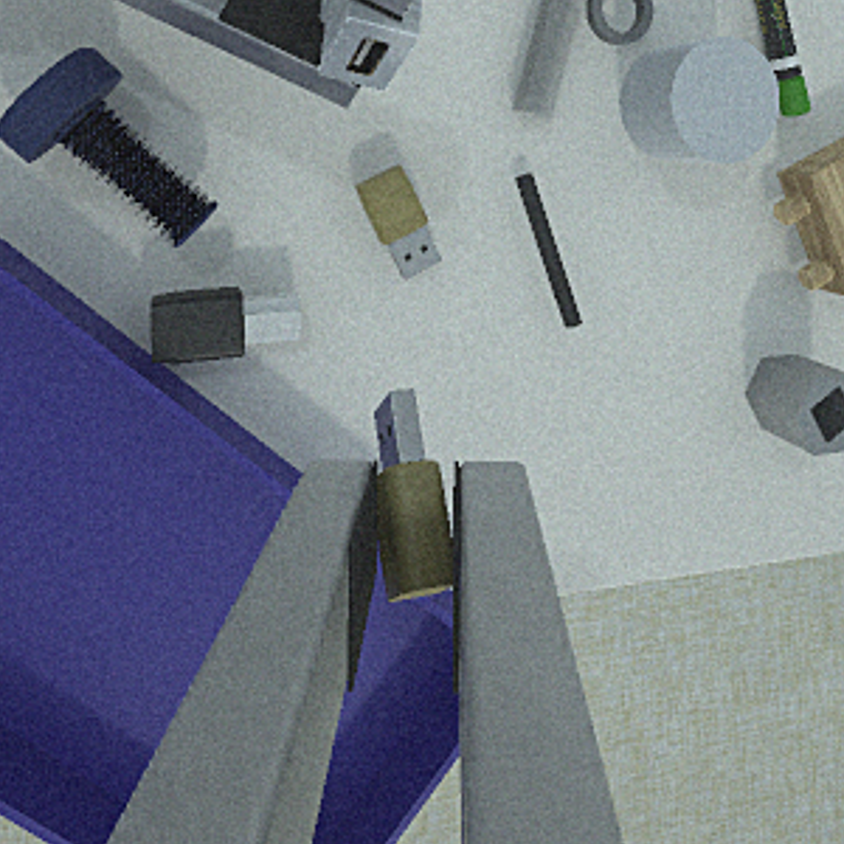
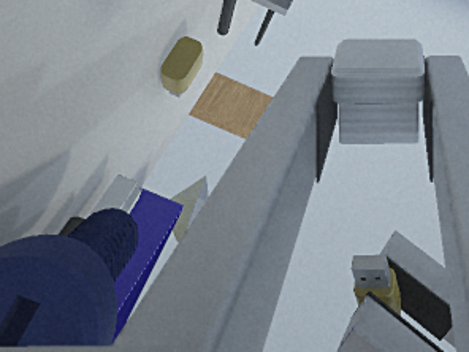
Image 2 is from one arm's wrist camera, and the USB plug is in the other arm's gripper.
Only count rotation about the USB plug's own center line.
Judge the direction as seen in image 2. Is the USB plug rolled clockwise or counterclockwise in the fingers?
counterclockwise

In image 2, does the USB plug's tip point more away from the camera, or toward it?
toward

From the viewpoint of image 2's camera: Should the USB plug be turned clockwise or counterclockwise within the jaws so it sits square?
clockwise

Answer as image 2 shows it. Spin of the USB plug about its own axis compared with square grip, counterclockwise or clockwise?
counterclockwise
